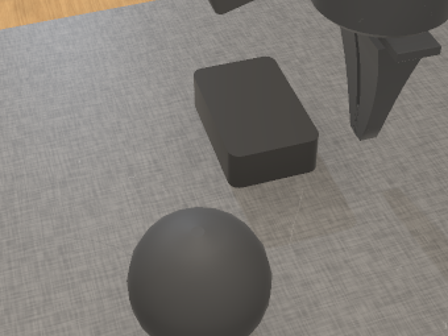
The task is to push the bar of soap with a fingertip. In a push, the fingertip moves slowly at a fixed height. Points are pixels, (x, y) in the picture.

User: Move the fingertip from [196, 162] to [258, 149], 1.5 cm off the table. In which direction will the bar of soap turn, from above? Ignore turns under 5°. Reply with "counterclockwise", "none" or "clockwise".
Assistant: counterclockwise
